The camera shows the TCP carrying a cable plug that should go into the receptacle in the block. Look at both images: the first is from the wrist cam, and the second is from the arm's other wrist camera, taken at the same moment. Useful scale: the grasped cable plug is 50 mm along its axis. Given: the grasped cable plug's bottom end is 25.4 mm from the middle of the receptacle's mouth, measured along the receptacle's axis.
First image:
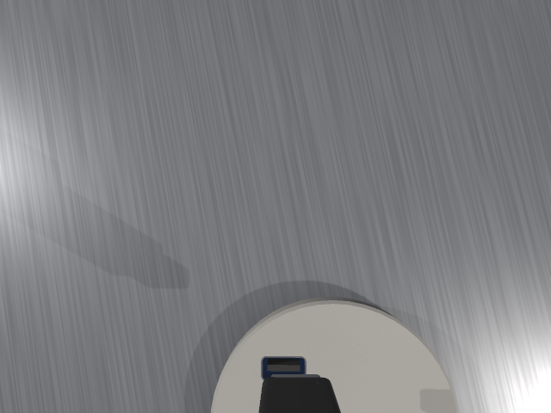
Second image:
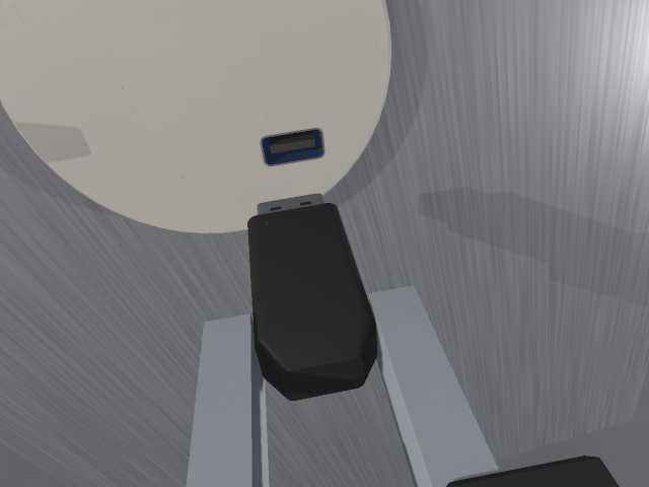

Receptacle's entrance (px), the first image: (283, 368)
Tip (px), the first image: (295, 386)
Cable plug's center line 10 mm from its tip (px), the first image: (297, 401)
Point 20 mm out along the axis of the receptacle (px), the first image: (283, 391)
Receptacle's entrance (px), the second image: (293, 147)
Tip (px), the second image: (291, 210)
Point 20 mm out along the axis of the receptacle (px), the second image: (301, 183)
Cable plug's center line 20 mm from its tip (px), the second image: (301, 263)
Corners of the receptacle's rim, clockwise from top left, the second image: (260, 138), (320, 128), (323, 156), (266, 165)
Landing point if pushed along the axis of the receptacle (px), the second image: (282, 161)
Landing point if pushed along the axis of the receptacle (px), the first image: (293, 358)

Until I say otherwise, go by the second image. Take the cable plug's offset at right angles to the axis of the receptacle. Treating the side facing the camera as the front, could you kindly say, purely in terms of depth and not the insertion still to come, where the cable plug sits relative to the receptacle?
Behind it

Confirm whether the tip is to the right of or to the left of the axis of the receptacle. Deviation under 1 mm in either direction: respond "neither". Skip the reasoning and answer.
Left

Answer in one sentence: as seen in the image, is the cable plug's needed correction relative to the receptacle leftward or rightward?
Its needed correction is rightward.

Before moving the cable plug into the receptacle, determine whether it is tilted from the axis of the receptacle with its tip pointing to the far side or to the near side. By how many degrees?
0°

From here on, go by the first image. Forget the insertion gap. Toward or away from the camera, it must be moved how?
Away from the camera

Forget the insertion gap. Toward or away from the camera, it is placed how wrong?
Too much toward the camera
